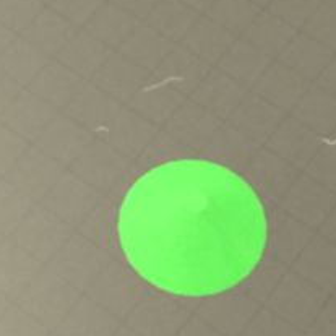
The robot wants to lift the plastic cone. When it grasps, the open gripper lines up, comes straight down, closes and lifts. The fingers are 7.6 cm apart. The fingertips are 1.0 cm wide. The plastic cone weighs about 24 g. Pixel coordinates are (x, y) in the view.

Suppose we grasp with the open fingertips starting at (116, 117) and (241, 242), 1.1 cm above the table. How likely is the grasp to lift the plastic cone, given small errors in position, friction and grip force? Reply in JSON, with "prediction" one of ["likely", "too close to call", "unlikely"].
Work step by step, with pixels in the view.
Way in: clear.
The fingers overlap it by 1.3 cm from their tips.
They meet a corner or a slope.
That's too steep for friction to hold.
Answer: {"prediction": "unlikely"}
